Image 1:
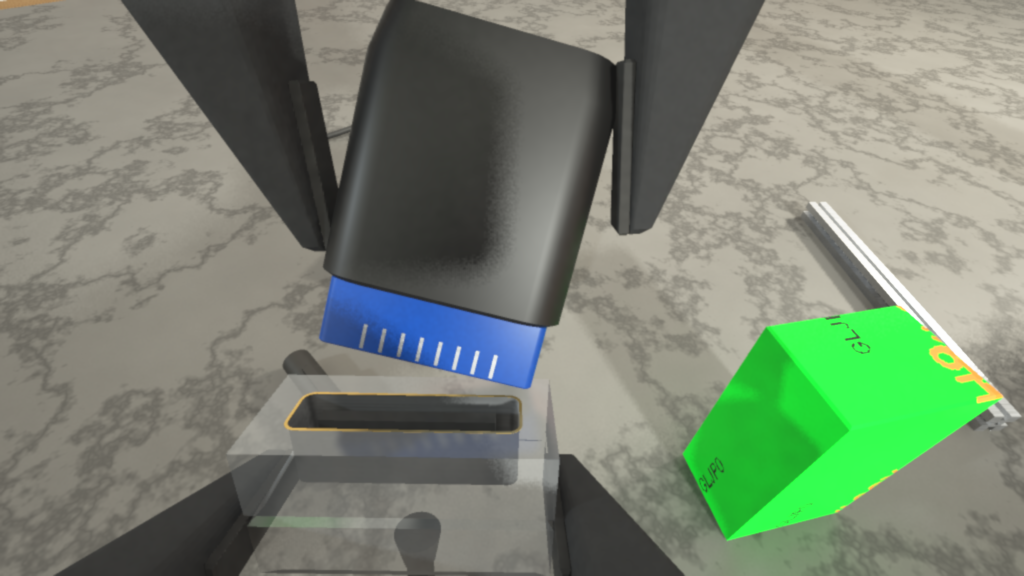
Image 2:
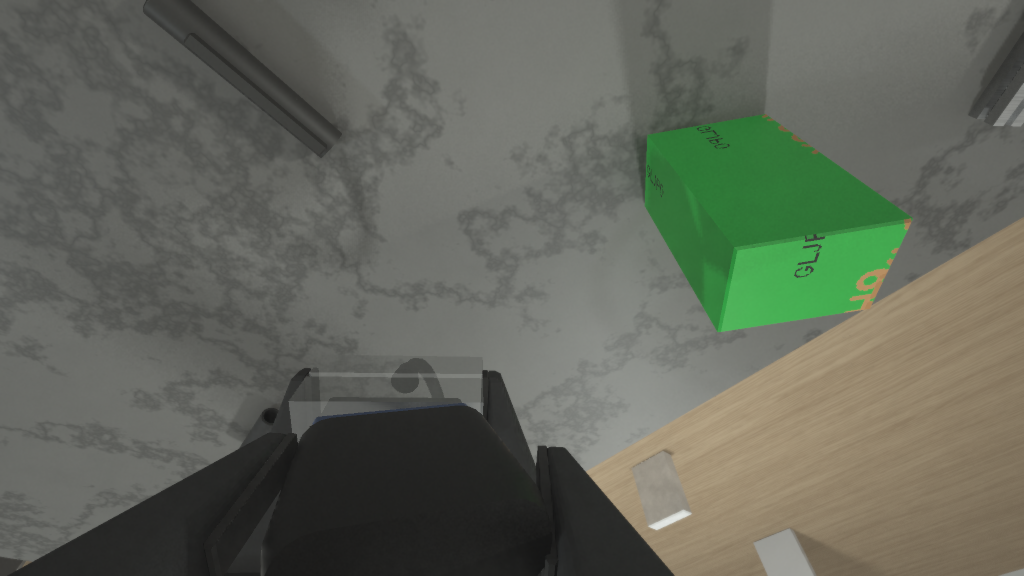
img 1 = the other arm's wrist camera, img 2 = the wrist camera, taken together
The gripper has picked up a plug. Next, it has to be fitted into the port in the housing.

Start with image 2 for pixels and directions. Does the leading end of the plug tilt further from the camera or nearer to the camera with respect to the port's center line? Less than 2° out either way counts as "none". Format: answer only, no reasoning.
Further
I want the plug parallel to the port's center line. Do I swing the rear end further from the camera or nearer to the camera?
Further
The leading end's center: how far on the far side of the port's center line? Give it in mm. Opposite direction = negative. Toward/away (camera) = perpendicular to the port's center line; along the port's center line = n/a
-6.5
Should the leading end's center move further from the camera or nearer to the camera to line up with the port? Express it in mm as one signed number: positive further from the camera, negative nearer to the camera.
6.5
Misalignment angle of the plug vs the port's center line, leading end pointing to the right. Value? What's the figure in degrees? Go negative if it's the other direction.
-8.8
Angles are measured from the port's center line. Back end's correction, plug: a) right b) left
b
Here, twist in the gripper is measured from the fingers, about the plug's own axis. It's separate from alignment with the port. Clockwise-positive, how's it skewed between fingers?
-3.1°
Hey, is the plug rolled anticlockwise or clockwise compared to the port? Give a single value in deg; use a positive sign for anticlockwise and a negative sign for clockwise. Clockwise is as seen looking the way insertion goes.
0.0
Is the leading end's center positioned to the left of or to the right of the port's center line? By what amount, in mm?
Right, 0.5 mm
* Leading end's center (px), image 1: [428, 359]
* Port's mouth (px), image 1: [407, 411]
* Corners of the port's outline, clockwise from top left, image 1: [306, 393], [518, 397], [519, 432], [283, 428]
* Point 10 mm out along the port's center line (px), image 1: [402, 351]
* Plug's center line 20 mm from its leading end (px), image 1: [459, 229]
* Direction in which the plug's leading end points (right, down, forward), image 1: [-0.25, 0.96, 0.13]
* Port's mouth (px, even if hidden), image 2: [388, 435]
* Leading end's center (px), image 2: [394, 425]
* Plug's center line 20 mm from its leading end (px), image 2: [402, 466]
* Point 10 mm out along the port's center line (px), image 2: [380, 466]
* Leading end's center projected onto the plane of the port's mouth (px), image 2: [398, 412]
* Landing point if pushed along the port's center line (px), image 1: [430, 386]
